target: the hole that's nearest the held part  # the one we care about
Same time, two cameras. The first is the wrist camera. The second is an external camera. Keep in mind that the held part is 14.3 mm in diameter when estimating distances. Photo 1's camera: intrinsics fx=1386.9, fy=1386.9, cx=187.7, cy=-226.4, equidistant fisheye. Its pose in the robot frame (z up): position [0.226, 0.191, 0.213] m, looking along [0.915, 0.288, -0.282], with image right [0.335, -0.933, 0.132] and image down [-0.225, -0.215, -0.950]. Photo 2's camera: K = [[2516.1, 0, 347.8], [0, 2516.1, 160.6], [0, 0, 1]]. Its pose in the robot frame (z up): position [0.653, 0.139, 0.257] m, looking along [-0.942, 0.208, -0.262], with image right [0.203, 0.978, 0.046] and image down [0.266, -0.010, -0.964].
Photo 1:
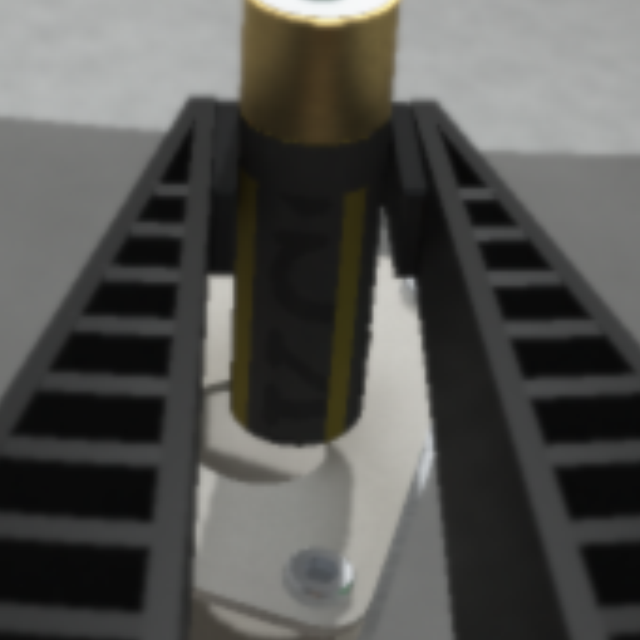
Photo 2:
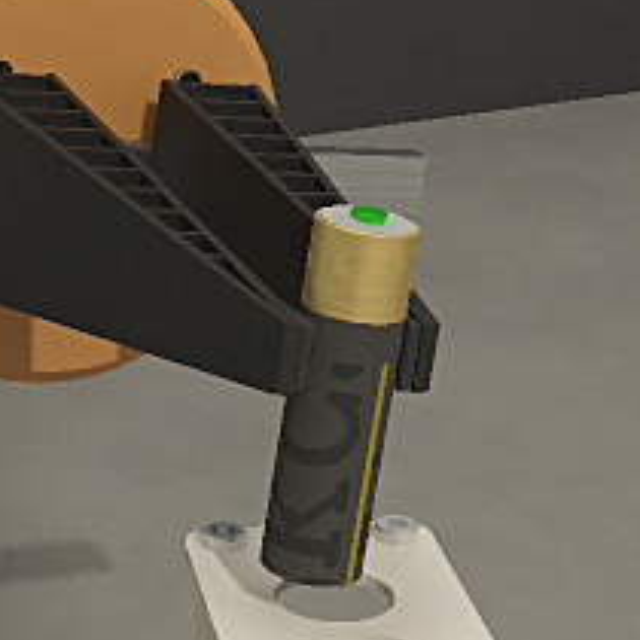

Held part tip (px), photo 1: (295, 405)
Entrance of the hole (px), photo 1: (253, 430)
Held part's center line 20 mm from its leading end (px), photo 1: (306, 257)
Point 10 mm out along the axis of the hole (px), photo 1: (268, 363)
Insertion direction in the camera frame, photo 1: [-0.13, 0.95, 0.28]
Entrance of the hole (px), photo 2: (334, 595)
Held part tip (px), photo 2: (310, 568)
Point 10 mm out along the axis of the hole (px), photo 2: (338, 528)
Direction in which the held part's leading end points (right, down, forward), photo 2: [-0.16, 0.96, 0.21]
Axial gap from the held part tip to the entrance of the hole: 0.47 cm
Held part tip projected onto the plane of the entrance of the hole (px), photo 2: (308, 599)
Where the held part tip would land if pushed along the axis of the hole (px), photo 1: (288, 435)
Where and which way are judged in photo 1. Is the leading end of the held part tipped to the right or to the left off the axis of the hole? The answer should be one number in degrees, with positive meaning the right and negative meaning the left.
+7
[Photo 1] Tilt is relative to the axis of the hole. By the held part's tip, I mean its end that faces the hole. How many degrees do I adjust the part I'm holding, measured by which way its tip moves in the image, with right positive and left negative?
-7°
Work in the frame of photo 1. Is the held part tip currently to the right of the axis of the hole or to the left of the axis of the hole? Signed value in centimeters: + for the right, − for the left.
+0.39
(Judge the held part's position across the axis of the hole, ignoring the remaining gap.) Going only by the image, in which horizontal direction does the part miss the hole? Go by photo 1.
Rightward
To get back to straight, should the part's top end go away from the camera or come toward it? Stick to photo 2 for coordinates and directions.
Toward
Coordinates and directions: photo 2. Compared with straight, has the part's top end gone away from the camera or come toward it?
Away
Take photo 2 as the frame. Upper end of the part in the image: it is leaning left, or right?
right
